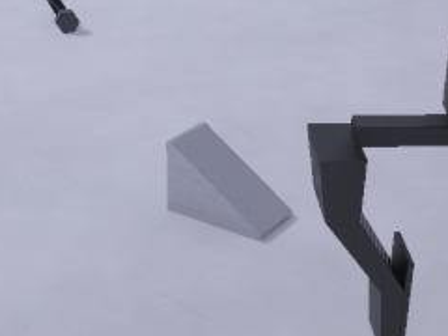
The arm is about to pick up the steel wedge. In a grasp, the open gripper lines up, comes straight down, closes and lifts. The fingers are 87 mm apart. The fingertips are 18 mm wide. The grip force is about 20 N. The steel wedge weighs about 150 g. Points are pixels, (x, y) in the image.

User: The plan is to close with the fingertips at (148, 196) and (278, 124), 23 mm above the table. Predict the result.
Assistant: It's held firmly, and lifts cleanly.
